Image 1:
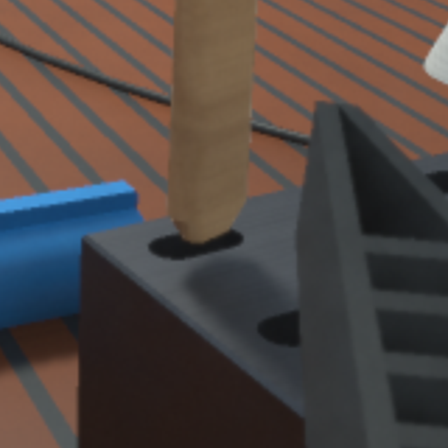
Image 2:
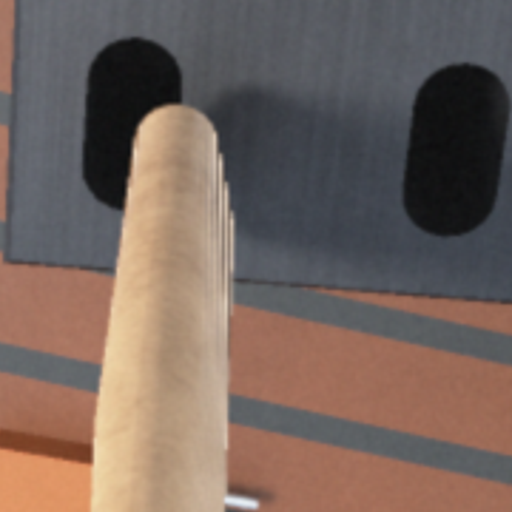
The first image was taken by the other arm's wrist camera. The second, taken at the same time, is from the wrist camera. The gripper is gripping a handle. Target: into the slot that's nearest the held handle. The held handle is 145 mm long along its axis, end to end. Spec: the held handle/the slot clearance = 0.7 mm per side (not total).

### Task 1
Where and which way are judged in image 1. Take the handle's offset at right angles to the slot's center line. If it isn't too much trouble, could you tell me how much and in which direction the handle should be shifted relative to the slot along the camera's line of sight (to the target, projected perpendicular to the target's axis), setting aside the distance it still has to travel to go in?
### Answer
5 mm away from the camera
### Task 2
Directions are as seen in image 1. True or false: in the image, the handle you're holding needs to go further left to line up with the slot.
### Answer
True
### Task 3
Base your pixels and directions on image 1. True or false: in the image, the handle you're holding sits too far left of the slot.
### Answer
False
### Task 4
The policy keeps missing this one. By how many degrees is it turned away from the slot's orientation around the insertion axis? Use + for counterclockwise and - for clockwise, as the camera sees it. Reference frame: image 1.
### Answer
16°
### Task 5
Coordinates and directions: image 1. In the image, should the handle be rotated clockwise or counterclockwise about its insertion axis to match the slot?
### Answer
clockwise
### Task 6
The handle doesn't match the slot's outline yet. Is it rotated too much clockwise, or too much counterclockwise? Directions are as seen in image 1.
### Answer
It's rotated too much counterclockwise.
